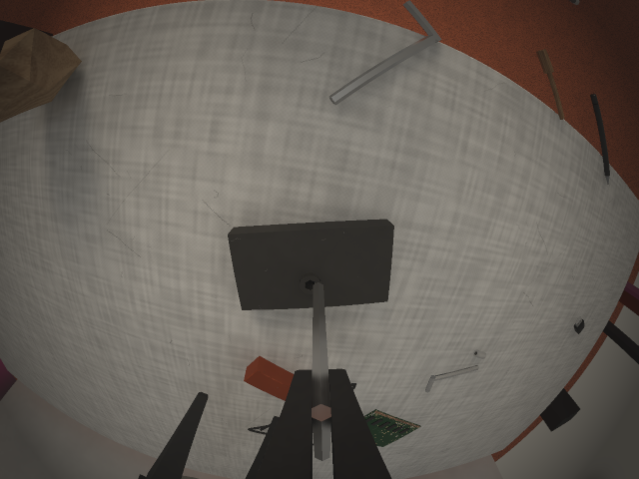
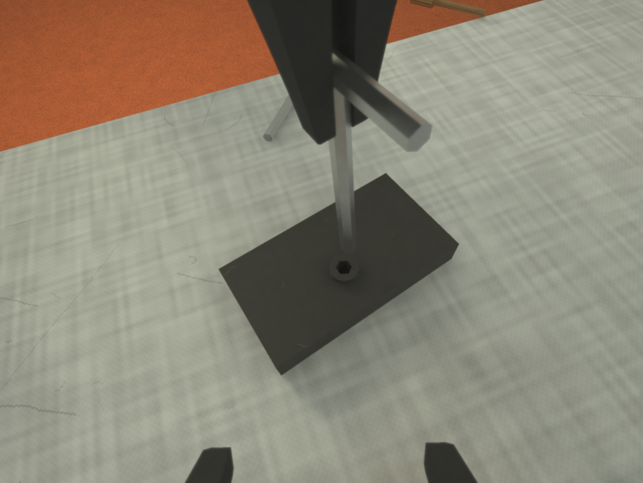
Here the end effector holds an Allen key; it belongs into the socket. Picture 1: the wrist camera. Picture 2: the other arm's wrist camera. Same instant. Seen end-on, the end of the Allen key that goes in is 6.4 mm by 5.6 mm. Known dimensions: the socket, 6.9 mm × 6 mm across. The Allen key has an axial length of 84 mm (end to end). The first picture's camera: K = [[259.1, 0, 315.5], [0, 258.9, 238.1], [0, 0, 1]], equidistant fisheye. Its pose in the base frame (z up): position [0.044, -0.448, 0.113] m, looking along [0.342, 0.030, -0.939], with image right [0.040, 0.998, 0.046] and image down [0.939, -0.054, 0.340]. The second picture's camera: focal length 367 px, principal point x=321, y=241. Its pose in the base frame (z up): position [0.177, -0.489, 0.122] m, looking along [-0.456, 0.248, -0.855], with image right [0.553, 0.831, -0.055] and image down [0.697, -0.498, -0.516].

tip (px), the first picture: x=318, y=287
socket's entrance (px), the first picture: x=310, y=285
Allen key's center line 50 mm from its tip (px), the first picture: x=319, y=350
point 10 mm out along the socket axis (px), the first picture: x=310, y=294
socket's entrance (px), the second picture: x=343, y=267
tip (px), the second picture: x=348, y=248
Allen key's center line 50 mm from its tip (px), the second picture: x=341, y=164
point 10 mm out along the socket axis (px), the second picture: x=343, y=255
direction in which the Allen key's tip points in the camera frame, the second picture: [0.10, 0.51, 0.85]
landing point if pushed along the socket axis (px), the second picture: x=348, y=257
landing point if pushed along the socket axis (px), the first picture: x=317, y=280
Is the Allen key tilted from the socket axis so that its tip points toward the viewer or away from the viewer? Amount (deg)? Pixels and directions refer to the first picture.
away, 1°
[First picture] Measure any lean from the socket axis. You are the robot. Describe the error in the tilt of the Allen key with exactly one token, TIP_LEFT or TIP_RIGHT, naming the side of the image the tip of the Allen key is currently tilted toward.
TIP_RIGHT
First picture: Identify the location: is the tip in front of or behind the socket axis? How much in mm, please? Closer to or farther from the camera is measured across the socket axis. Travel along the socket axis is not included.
in front, 2.8 mm
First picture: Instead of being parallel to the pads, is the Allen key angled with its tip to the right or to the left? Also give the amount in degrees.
0°
